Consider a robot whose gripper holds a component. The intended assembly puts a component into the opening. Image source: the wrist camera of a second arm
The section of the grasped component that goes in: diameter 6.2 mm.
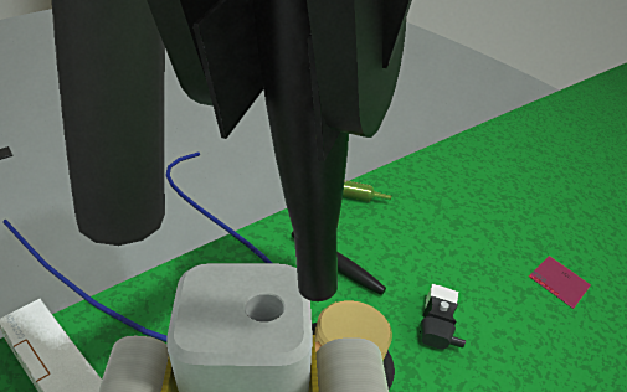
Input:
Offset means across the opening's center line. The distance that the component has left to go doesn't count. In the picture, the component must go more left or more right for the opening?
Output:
More left
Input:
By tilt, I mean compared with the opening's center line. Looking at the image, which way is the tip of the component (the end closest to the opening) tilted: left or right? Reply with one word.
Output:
right
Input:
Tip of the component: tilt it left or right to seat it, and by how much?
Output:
Left by 5°
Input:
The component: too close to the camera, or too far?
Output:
Too close
